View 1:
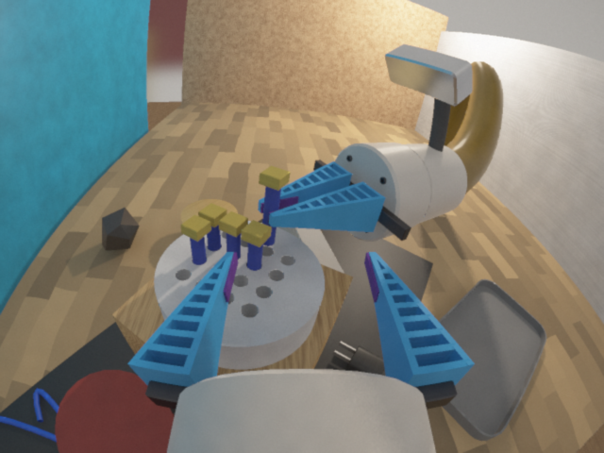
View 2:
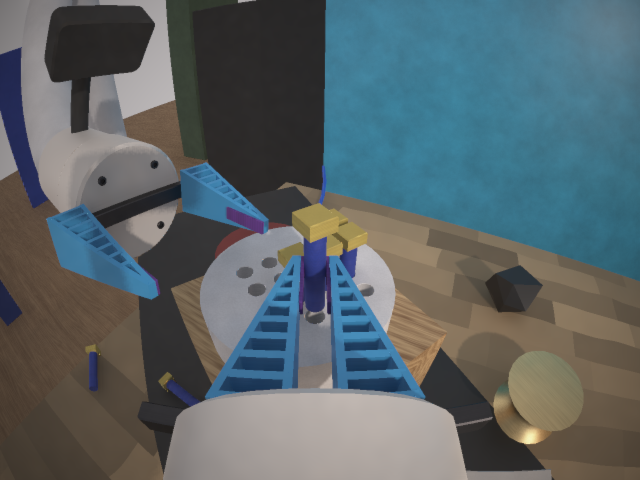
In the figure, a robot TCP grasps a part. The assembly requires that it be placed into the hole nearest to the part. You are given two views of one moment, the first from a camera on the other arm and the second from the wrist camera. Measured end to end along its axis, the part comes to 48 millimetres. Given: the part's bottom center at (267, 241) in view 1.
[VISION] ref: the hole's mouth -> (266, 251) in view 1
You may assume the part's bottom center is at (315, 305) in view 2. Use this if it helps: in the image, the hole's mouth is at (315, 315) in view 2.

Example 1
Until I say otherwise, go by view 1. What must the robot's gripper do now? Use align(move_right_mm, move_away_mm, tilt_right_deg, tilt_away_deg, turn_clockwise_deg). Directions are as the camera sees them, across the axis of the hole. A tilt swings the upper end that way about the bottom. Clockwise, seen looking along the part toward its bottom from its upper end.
align(-0.2, -0.1, 0, 0, 0)
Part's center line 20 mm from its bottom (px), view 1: (270, 215)
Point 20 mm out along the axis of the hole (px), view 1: (269, 226)
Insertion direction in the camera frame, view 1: [-0.15, 0.79, 0.59]
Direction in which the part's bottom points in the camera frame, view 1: [-0.15, 0.79, 0.60]
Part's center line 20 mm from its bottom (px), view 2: (315, 272)
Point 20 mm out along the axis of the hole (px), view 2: (315, 285)
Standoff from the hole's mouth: 0.79 cm
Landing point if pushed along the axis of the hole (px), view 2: (315, 316)
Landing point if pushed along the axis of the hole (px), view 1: (266, 251)
